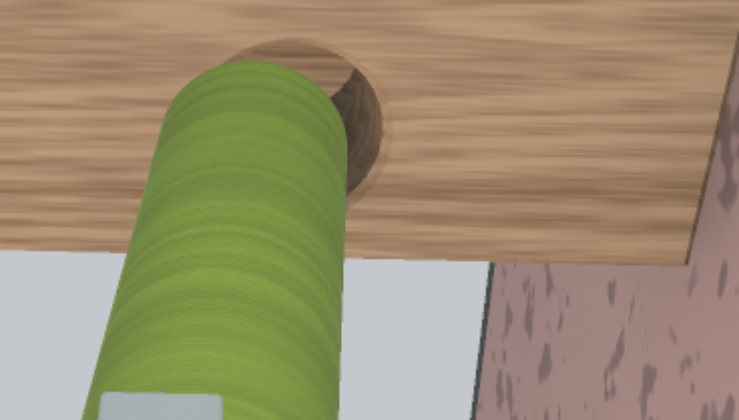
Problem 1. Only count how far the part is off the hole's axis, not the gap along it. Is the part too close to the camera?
Yes.
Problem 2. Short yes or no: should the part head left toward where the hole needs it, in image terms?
No
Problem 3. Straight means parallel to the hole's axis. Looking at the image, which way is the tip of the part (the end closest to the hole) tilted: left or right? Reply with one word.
right
